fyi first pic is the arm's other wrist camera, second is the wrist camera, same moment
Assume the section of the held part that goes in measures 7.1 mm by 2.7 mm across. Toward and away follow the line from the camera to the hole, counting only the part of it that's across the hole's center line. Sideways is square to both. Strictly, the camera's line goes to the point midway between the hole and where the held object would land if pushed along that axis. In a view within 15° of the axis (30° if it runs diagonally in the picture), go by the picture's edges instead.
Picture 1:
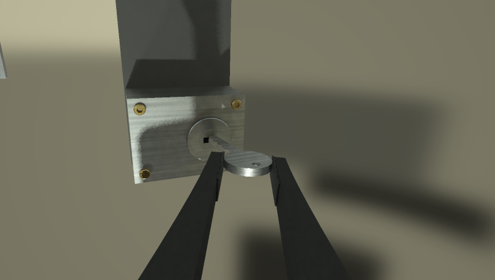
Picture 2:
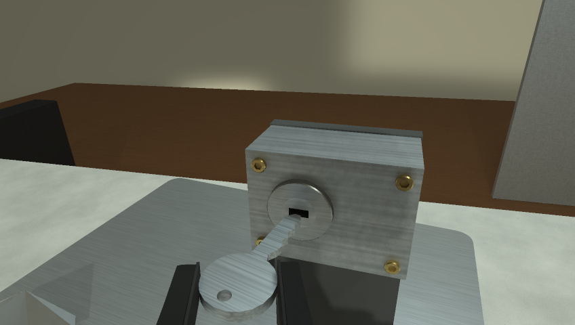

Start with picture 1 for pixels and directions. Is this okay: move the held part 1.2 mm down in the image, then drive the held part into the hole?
Not yet. Swing the held part's rear end 11° left, pivoting on its leading end. Turn it 3° counterclockwise, as seen from its rear end. Then make that move, and guide it straight in.
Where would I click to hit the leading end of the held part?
(210, 138)
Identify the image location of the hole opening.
(210, 139)
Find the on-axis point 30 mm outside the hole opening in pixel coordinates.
(227, 160)
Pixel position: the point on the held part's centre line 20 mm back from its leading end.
(228, 150)
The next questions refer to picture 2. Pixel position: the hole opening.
(298, 212)
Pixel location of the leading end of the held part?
(297, 217)
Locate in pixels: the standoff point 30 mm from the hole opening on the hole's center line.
(271, 265)
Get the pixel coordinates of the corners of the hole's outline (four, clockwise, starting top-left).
(288, 207), (308, 210), (308, 218), (288, 215)
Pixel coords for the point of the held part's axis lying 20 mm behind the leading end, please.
(270, 248)
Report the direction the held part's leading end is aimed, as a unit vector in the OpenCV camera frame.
[0.47, -0.38, 0.80]
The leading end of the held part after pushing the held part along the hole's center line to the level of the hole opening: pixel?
(298, 215)
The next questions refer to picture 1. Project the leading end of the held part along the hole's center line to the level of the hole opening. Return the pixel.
(209, 137)
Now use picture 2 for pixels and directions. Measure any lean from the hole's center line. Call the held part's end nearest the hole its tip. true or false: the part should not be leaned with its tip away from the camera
false
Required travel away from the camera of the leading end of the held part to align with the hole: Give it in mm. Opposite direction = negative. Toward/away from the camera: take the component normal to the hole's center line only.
-1.1
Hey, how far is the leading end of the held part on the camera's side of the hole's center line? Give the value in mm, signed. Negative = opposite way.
-1.1
